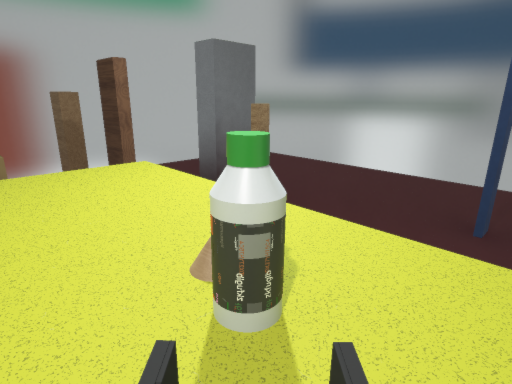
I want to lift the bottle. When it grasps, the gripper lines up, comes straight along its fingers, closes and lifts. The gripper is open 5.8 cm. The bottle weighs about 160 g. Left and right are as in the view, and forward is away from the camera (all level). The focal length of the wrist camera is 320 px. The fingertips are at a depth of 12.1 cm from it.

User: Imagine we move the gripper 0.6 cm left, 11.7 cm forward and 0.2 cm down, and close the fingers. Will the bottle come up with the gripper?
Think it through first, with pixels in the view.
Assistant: Open fingertips: (207, 237) and (286, 238)
Their height above the table: 5.4 cm
Way in: clear.
The fingers overlap it by 3.4 cm from their tips.
Width at the pads: 5.0 cm
Once gripped, the pads press on it head-on.
Weight: about 160 g
Center of mass: (248, 241)
The pads can hold that.
Answer: Yes.
